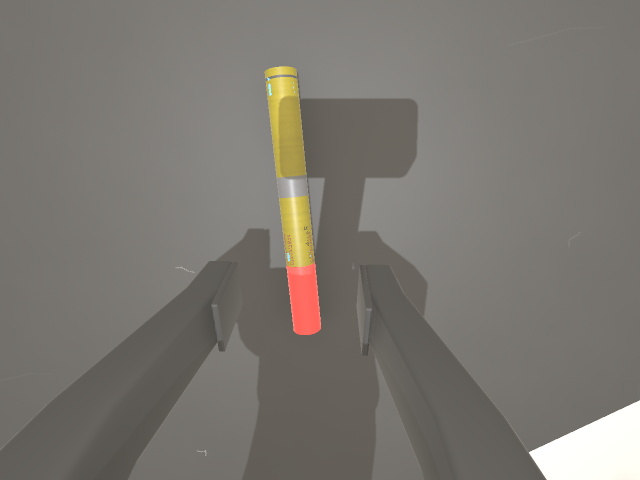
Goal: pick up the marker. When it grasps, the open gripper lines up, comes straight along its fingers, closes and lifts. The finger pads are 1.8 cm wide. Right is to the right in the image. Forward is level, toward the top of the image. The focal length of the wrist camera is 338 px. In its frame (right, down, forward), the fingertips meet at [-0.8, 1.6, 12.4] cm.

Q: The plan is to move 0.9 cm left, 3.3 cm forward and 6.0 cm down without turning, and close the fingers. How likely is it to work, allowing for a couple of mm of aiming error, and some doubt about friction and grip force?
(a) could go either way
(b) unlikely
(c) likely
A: a
